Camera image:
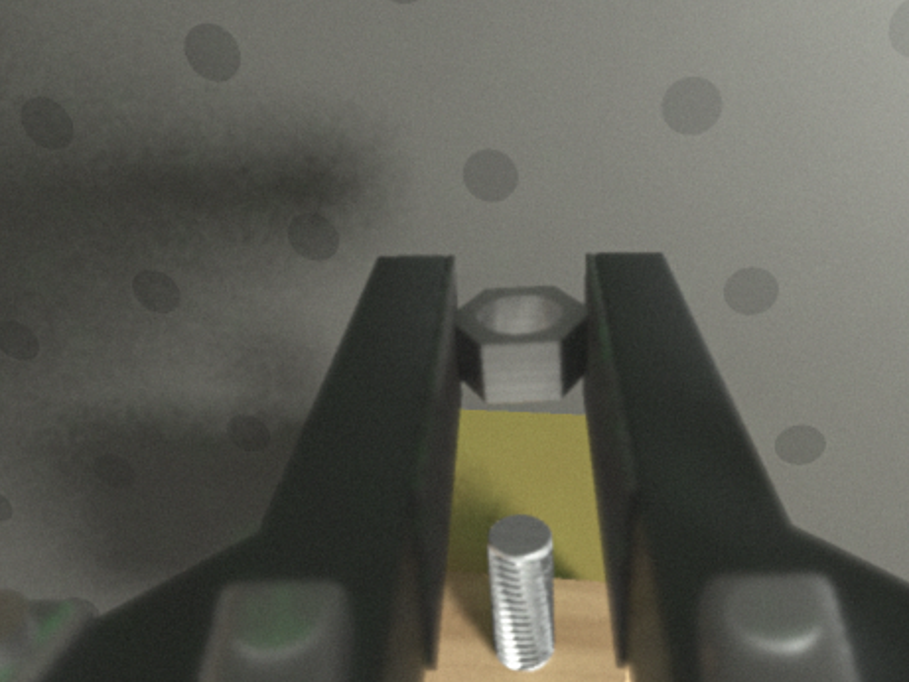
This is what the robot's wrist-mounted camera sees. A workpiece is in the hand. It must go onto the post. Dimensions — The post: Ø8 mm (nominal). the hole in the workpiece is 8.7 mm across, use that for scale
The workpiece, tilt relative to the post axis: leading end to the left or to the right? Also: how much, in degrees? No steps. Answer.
Right, 1 deg
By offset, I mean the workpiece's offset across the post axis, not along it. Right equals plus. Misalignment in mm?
1 mm
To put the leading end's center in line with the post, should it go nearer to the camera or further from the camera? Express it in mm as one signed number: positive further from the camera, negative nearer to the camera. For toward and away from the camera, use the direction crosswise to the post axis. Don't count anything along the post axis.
1
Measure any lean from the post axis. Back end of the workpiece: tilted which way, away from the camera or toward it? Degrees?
Away from the camera, 3°
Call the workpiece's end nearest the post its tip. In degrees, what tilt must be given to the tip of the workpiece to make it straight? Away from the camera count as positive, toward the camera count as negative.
+3°
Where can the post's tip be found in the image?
(519, 535)
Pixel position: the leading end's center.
(523, 371)
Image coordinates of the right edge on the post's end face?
(551, 533)
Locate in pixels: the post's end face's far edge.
(519, 513)
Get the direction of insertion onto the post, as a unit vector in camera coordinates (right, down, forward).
[0.03, 0.86, 0.51]
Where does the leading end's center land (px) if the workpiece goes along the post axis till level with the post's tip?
(529, 542)
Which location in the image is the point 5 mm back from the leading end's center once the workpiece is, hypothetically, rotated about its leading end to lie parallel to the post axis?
(521, 330)
